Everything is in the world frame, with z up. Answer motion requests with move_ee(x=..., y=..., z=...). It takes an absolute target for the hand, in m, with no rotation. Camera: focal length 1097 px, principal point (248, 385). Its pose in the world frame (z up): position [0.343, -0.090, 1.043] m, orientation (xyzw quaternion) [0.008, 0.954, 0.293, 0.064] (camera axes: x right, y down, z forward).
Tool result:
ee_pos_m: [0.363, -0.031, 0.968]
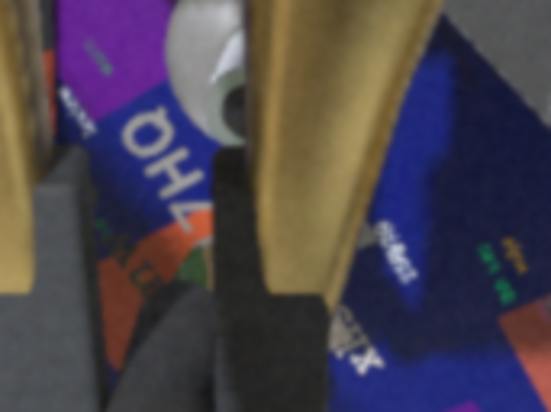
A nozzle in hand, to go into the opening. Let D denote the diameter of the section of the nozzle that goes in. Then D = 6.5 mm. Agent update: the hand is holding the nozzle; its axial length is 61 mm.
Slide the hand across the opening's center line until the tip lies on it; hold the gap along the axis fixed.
move_ee(x=0.363, y=-0.028, z=0.968)
